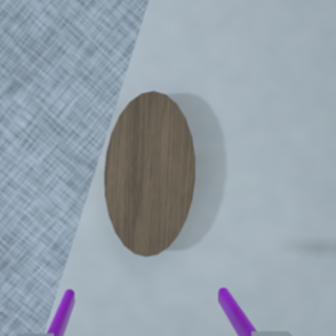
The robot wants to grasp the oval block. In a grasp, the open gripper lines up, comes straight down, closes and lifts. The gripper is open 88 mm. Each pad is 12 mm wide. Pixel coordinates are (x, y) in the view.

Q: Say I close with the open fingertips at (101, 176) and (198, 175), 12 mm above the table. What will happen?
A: It's held firmly, and lifts cleanly.
